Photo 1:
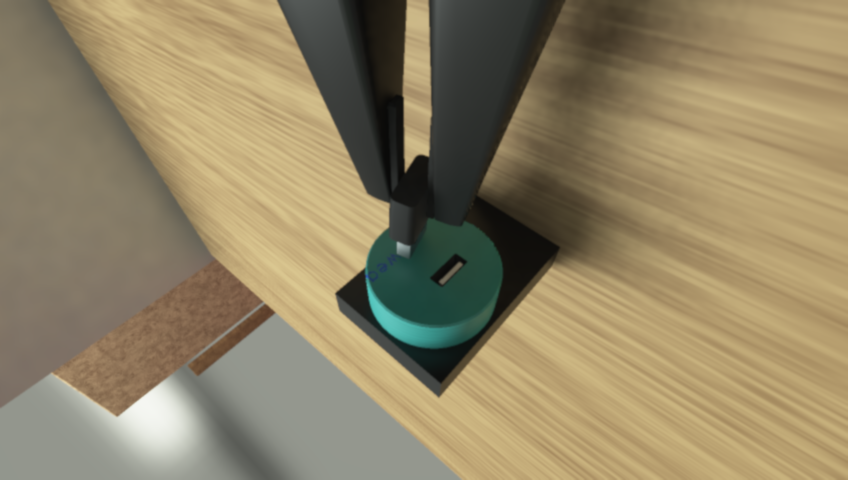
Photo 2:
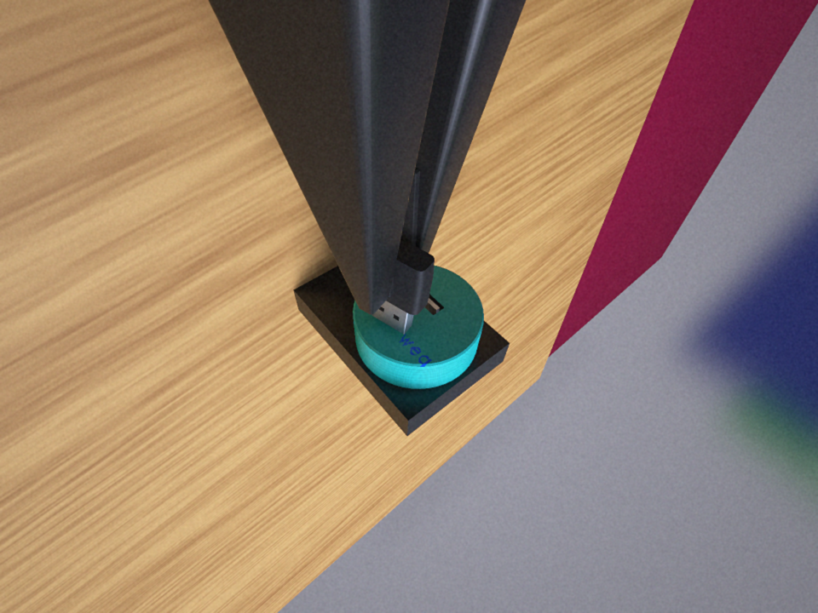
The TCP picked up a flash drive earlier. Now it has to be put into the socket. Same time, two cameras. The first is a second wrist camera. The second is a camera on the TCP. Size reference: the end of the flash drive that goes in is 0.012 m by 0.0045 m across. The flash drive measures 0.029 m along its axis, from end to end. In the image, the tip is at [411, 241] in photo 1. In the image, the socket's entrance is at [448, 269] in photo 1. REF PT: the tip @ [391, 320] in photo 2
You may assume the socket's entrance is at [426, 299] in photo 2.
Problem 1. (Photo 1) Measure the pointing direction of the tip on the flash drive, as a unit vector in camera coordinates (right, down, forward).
[-0.06, 0.55, 0.83]
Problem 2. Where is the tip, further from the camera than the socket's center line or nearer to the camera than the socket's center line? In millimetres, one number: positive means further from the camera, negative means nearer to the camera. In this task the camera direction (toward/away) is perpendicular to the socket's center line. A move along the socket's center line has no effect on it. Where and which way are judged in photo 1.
8.6
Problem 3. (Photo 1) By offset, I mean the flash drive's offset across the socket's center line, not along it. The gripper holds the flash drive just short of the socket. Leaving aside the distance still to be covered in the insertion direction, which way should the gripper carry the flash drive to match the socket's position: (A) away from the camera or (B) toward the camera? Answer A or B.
B
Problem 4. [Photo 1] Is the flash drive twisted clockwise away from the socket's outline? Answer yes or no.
No
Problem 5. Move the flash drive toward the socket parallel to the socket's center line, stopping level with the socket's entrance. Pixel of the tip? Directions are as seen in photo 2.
[391, 323]
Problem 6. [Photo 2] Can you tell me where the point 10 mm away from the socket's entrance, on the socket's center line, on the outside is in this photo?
[428, 278]
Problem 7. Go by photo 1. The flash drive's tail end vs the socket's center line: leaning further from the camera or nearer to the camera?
Nearer
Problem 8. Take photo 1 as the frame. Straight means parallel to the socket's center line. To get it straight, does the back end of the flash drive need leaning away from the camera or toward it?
Away from the camera
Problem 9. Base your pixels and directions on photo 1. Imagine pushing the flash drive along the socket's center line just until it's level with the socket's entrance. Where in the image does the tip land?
[411, 244]
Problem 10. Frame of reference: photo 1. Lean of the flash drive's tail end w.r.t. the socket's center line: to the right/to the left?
Right
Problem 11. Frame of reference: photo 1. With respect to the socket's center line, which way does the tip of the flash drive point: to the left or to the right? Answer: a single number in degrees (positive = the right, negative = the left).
-3
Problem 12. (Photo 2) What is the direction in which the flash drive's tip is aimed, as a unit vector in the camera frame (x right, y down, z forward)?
[-0.10, 0.63, 0.77]
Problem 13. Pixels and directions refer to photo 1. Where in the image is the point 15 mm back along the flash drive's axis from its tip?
[413, 212]
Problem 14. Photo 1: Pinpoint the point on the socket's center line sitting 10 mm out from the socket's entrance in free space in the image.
[451, 249]
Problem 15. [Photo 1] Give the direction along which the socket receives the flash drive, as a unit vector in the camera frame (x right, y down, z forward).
[-0.02, 0.61, 0.79]
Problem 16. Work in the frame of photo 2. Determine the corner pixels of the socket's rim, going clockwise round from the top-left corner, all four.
[407, 291], [419, 284], [444, 307], [433, 315]
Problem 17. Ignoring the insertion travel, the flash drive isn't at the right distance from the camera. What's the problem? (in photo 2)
It's too close to the camera.
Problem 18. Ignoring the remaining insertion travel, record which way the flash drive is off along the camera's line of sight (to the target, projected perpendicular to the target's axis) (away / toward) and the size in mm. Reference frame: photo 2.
Toward, 10.1 mm
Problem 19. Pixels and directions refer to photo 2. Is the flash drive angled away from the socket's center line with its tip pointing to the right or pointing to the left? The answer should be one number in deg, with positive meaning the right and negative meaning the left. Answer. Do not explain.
-5
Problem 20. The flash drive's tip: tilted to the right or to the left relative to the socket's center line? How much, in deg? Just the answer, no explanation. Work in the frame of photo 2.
5 degrees left
